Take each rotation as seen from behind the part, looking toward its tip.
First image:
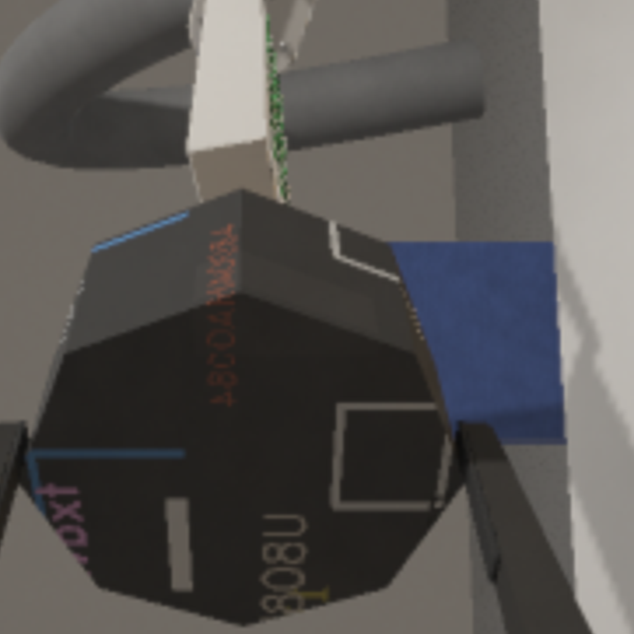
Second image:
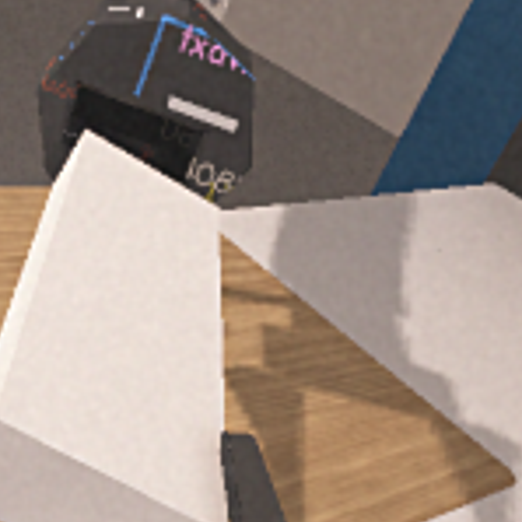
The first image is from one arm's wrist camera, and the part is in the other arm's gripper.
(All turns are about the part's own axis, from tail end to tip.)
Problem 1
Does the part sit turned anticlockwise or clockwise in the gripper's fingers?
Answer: Clockwise
